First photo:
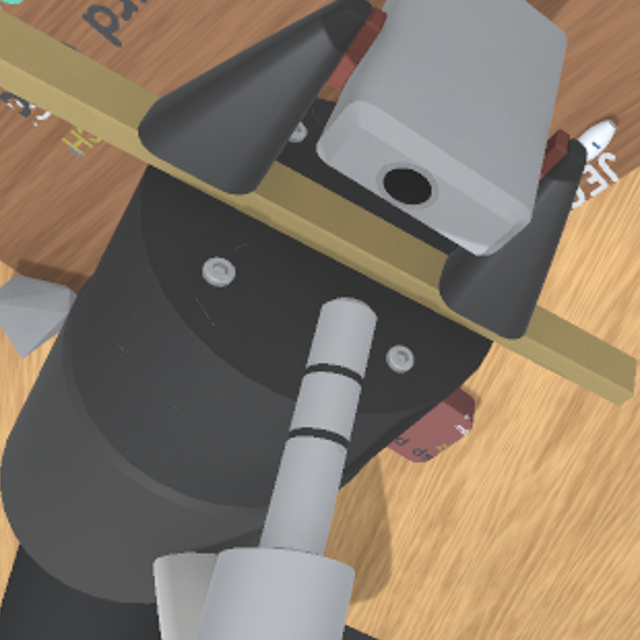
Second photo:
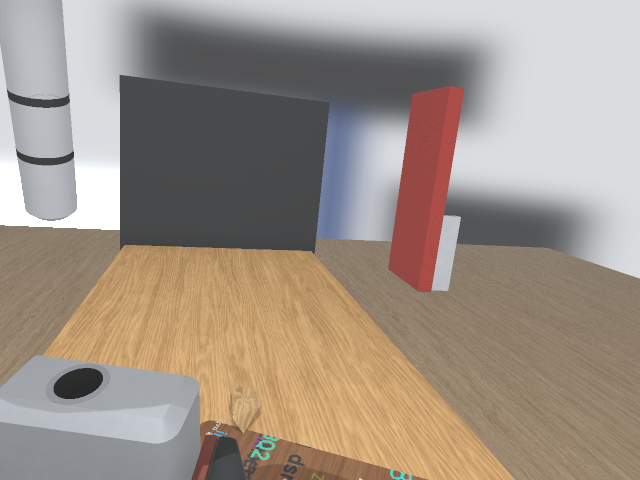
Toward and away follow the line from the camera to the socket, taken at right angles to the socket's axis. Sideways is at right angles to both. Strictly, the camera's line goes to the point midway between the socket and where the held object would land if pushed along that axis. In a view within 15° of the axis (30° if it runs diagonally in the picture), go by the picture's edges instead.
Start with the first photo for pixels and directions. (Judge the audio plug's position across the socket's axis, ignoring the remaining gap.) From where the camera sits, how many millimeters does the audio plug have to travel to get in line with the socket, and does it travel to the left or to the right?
1.5 mm, to the right
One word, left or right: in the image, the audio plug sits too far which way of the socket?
left
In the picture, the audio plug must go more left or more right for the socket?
More right
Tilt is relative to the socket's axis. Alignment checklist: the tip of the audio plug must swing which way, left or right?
right
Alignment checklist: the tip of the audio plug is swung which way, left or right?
left
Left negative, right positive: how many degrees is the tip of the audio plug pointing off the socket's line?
-6°
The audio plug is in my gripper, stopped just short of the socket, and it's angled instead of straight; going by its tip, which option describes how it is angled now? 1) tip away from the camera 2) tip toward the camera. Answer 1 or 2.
2
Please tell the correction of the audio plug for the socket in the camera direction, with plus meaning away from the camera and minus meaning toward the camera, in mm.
+4.8 mm
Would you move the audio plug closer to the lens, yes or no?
No
